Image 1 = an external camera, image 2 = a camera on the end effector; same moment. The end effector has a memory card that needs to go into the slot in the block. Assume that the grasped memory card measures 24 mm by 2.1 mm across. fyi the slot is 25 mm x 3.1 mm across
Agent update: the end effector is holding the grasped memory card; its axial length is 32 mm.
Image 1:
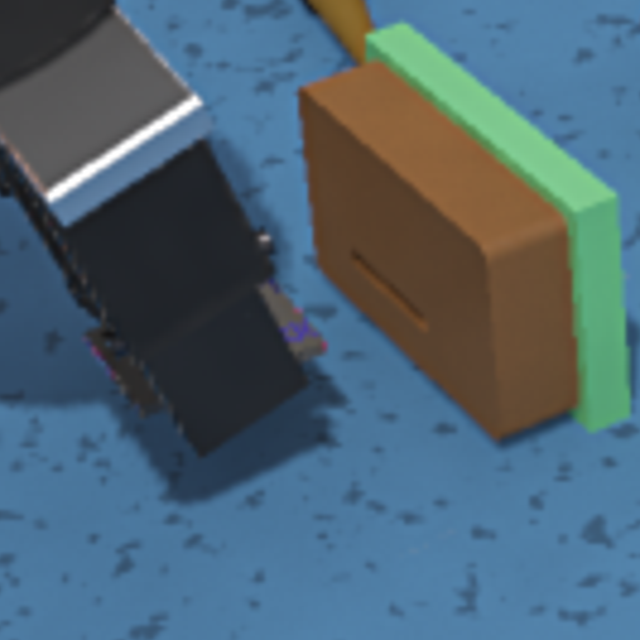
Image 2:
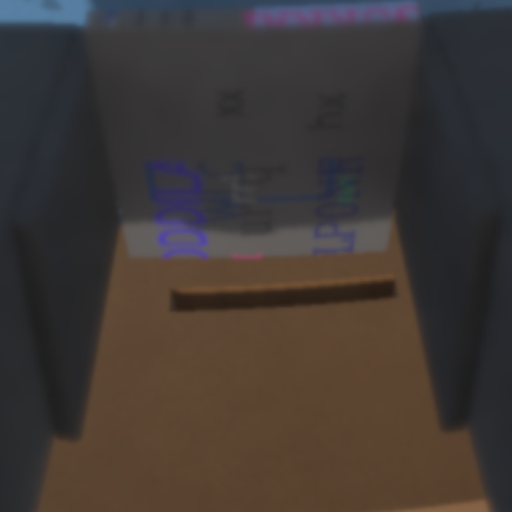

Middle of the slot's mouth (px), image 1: (388, 289)
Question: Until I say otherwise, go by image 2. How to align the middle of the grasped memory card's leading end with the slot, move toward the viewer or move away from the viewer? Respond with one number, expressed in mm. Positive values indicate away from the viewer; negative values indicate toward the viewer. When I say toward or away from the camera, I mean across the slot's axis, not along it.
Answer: 4
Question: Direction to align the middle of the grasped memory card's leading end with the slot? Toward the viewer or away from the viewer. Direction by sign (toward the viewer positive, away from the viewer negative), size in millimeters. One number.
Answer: -4
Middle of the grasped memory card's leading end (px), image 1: (296, 310)
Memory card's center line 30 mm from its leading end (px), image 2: (253, 35)
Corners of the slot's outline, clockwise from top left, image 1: (350, 247), (425, 317), (426, 332), (352, 262)
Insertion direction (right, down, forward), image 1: [0.85, -0.29, 0.45]
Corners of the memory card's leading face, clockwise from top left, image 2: (131, 239), (383, 233), (386, 251), (129, 257)
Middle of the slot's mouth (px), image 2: (282, 295)
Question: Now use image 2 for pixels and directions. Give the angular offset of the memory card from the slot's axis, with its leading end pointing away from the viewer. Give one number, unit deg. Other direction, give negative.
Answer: 0
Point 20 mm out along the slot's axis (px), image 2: (271, 199)
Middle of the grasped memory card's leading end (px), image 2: (257, 248)
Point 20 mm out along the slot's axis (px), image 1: (280, 331)
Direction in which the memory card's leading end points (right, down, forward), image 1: [0.88, -0.27, 0.40]
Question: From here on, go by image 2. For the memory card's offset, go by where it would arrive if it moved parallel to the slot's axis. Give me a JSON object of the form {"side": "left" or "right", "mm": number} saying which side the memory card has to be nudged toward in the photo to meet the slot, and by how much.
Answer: {"side": "right", "mm": 2}
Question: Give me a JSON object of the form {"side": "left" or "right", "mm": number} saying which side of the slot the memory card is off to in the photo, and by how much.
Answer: {"side": "left", "mm": 2}
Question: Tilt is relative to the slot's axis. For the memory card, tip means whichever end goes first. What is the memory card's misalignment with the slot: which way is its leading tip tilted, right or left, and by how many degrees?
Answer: Left, 4 degrees
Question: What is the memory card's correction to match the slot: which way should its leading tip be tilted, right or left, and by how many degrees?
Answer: Right, 4 degrees
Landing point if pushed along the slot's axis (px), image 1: (390, 273)
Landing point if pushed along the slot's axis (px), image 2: (269, 326)
